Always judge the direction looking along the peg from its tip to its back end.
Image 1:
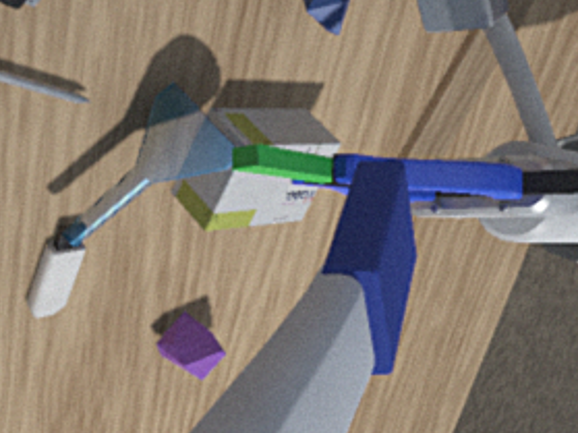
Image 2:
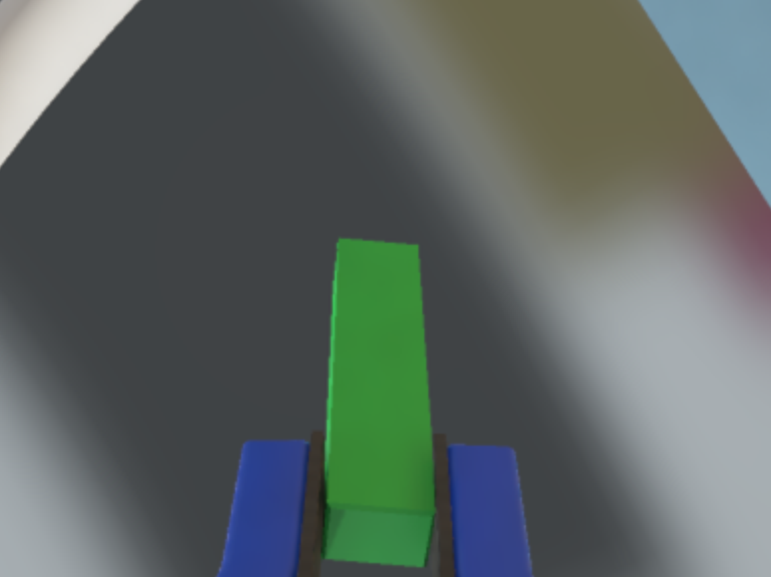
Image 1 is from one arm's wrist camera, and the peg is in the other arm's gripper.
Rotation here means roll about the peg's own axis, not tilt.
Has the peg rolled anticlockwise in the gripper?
yes
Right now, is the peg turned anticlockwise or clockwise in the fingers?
anticlockwise
